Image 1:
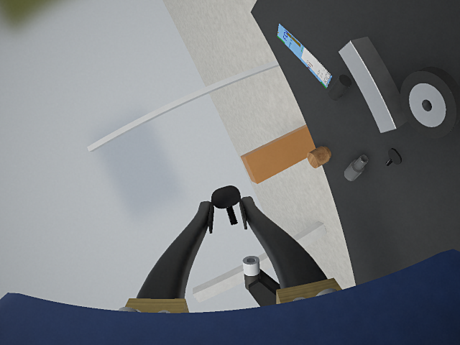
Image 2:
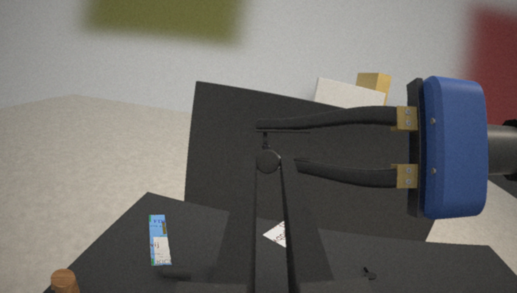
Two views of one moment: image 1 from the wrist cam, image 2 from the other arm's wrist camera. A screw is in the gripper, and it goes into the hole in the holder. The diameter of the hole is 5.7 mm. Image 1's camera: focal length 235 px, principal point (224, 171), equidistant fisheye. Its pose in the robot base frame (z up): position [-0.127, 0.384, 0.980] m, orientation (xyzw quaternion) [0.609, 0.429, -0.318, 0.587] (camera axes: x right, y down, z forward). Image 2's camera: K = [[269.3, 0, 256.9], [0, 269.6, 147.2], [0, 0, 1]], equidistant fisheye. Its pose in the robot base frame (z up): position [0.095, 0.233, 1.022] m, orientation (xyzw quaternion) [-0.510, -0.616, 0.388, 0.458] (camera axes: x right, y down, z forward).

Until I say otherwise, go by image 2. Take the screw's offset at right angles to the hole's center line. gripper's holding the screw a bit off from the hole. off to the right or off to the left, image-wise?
to the left
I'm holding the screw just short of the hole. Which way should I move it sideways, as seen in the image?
Right.
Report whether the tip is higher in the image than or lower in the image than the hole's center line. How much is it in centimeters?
0.9 cm higher
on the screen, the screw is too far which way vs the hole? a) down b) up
b
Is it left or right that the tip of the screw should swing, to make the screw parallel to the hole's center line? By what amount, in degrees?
10.3° left
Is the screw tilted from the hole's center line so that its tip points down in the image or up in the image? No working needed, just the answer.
Down
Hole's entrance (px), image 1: (251, 260)
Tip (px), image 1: (234, 224)
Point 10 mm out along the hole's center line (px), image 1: (250, 247)
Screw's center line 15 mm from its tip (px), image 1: (227, 202)
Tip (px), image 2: (267, 148)
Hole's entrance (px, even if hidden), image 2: (270, 161)
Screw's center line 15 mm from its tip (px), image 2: (264, 145)
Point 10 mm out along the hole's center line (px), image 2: (271, 161)
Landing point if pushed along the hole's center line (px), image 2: (263, 146)
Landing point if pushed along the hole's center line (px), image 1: (238, 258)
